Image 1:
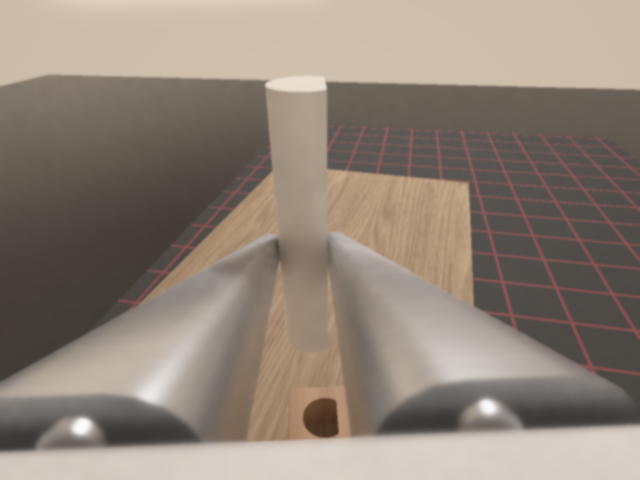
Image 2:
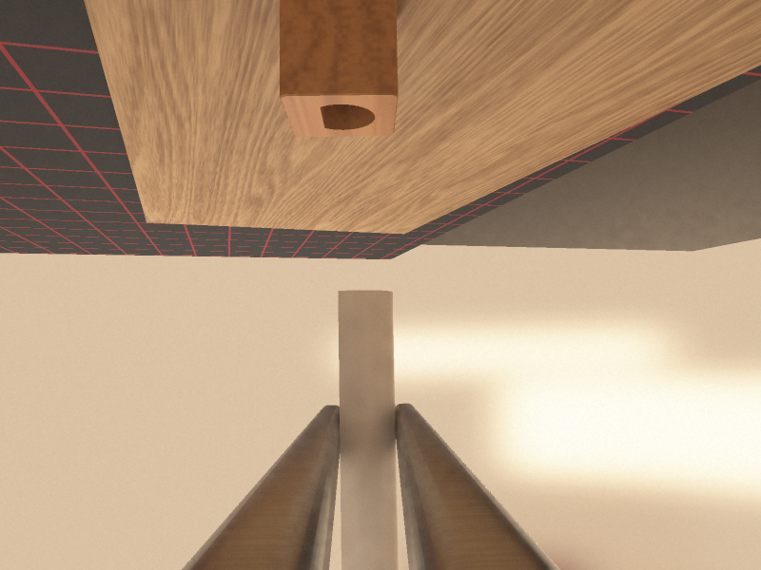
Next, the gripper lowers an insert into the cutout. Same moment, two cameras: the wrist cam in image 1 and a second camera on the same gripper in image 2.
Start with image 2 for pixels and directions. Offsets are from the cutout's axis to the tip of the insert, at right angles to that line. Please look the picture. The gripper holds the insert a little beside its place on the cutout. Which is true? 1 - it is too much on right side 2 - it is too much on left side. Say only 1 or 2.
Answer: 1
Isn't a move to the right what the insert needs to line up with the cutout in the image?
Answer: No
